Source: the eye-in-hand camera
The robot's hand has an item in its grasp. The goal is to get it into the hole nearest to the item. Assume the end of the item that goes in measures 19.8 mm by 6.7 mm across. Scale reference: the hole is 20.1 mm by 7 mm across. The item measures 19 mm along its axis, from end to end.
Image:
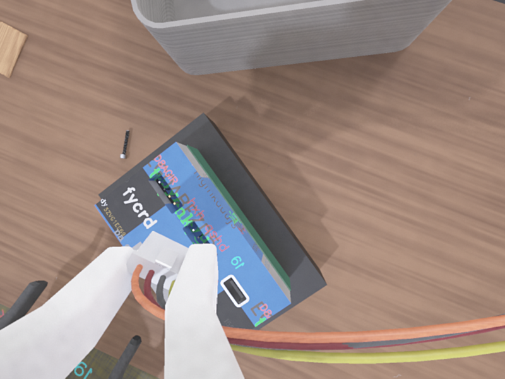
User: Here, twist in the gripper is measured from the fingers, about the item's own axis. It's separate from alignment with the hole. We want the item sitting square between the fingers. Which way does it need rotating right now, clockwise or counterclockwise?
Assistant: It needs rotating counterclockwise, by 32°.

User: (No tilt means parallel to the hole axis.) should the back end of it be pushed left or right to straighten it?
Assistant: left

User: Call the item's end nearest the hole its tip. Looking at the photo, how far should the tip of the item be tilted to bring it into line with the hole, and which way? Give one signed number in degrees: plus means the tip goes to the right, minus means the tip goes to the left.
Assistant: 7°

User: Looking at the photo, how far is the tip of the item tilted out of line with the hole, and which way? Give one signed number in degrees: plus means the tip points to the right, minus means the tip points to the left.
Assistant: -7°

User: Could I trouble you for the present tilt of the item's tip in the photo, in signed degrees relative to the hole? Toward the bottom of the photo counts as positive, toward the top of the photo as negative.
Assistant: -15°

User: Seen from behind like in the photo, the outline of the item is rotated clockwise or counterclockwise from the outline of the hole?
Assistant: counterclockwise

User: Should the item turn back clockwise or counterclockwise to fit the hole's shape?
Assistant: clockwise

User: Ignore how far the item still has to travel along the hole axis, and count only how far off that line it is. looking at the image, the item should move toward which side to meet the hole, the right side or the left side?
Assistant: the right side

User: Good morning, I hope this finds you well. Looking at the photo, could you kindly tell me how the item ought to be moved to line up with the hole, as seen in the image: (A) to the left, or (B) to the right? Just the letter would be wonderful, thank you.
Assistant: B

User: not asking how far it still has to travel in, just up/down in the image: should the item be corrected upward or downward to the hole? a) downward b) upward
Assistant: a

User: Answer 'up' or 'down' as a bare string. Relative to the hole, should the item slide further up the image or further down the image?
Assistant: down

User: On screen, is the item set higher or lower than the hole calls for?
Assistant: higher
